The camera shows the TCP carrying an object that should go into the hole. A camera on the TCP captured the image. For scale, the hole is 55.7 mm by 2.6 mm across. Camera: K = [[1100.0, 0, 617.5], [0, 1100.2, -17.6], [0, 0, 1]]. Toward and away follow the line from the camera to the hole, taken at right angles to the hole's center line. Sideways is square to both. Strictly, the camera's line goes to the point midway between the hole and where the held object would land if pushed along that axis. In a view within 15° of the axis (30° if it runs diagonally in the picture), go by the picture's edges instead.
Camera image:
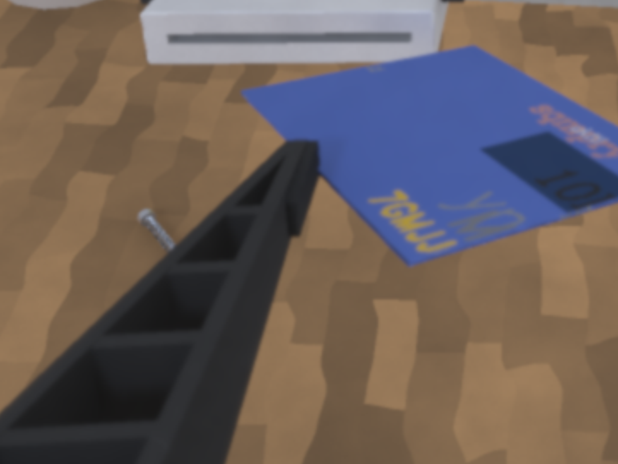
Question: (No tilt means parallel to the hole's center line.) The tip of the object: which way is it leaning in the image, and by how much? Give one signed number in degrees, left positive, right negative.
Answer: 24°
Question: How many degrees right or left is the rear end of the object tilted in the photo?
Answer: 24° right.
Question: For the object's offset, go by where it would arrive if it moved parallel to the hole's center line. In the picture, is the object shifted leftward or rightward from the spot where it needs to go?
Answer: It's shifted rightward.
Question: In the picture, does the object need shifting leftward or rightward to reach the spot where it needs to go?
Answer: It needs shifting leftward.
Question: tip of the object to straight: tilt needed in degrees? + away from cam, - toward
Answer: -21°
